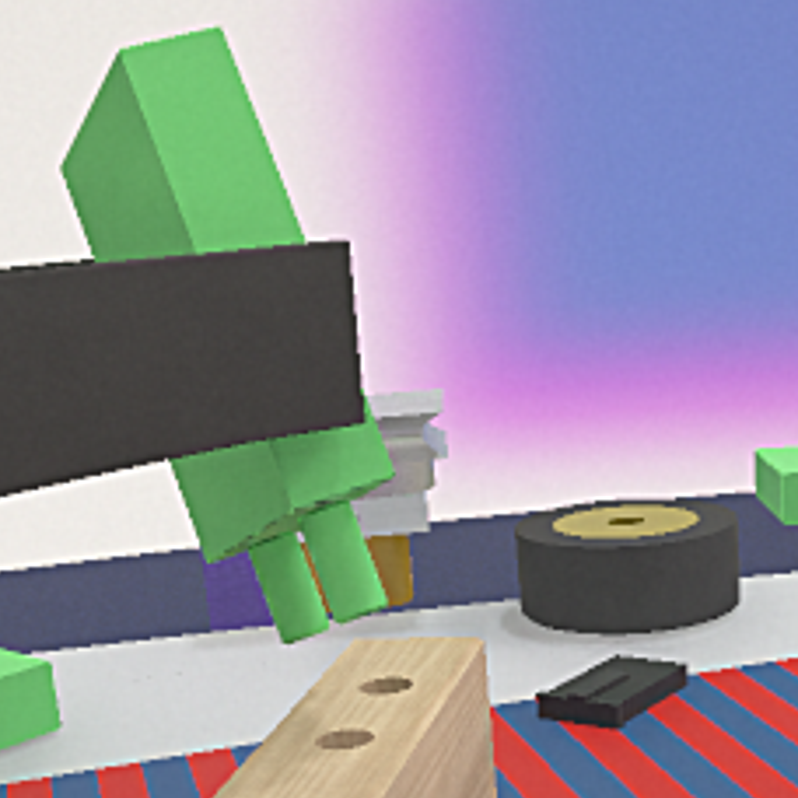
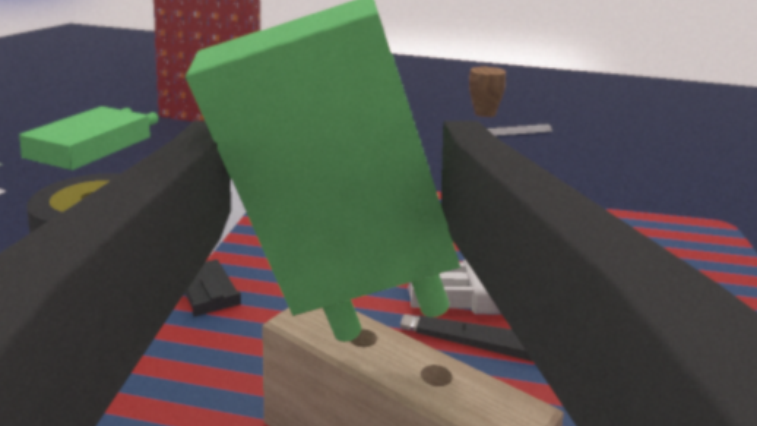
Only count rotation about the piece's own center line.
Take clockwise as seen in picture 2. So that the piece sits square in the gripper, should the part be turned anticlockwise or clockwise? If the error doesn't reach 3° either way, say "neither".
neither

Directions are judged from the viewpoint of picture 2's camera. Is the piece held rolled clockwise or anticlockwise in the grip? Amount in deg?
Anticlockwise, 2°

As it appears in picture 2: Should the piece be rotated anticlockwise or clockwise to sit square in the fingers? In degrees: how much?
Clockwise, 2°
